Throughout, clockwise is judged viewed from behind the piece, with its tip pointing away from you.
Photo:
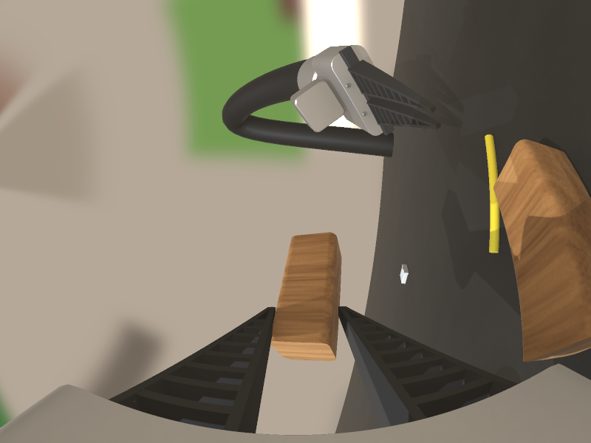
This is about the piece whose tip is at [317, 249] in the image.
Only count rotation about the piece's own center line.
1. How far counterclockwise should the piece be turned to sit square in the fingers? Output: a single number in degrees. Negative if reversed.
-15.9
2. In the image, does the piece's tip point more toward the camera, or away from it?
away
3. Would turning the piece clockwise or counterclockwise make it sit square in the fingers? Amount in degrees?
15.9° clockwise
